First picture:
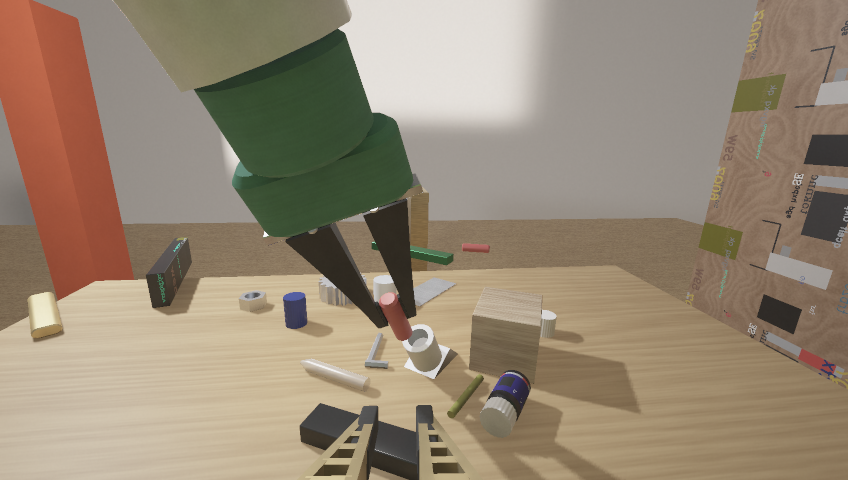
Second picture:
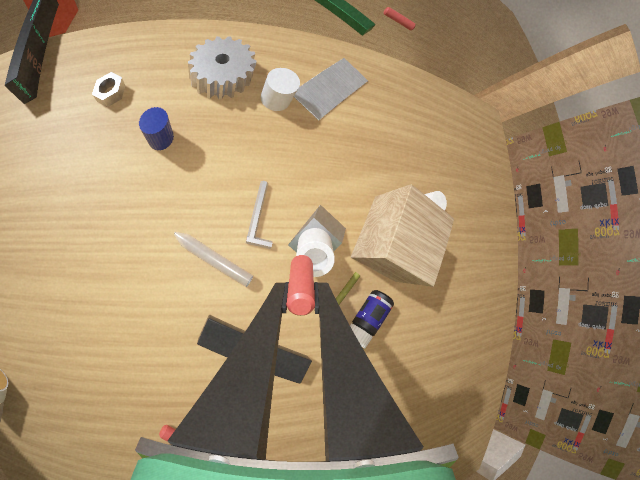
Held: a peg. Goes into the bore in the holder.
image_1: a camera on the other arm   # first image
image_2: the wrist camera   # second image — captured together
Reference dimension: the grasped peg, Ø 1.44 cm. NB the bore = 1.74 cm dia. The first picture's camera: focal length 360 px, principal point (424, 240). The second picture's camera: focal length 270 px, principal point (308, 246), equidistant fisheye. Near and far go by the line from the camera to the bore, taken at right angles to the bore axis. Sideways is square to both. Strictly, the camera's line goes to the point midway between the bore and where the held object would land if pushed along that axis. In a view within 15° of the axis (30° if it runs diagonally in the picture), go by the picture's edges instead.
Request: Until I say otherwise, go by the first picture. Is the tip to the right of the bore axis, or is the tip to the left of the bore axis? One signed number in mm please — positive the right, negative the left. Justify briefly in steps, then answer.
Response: Tip at (404, 334), bore at (417, 337)
Gap along the axis ≈ 8.9 mm
Pushed straight in, it lands at (407, 340)
Its miss has a component of 10.5 px to the left
Scale that way ≈ 1.23 px/mm
Offset = 10.5 / 1.23 = 8.5 mm
Answer: -8.5

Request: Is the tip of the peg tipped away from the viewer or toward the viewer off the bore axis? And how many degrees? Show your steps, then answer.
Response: If it were straight, the peg would be seen about 38° from end-on
It's seen about 35° from end-on
Its rear end leans 38 - 35 = 3° toward the viewer, so its tip points away from the viewer
Answer: away, 3°

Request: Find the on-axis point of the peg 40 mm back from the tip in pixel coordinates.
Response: (390, 305)

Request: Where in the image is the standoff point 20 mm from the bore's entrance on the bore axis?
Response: (411, 323)

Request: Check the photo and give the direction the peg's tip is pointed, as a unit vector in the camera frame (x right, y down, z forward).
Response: [0.21, 0.71, 0.68]

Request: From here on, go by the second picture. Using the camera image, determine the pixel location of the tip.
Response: (301, 263)

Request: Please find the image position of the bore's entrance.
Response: (315, 259)

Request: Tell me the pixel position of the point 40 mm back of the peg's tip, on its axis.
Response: (300, 297)

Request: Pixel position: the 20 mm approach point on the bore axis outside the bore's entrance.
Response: (315, 272)

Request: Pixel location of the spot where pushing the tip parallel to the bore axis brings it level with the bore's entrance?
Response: (302, 258)
